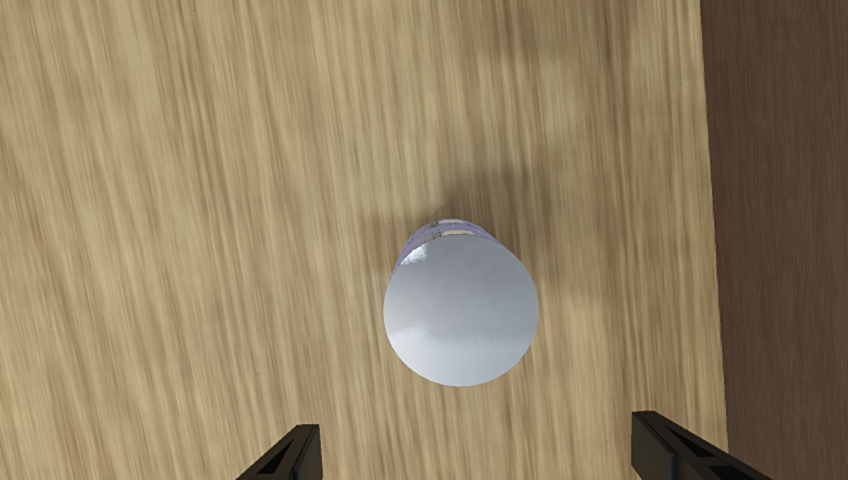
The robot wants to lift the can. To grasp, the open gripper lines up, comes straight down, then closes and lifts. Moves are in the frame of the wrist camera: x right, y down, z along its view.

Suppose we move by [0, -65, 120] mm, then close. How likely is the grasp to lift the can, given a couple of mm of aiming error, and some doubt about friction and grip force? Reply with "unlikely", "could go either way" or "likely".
unlikely

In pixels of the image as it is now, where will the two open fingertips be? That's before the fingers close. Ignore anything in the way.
[370, 225] and [532, 218]

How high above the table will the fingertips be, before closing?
85 mm

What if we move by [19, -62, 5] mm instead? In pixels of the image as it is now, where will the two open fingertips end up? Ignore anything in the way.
[392, 221] and [691, 208]

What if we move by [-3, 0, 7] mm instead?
[315, 439] and [608, 427]

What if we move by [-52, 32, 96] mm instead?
[254, 428] and [433, 421]

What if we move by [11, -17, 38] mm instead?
[375, 355] and [615, 345]

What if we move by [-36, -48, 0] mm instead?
[189, 275] and [497, 262]
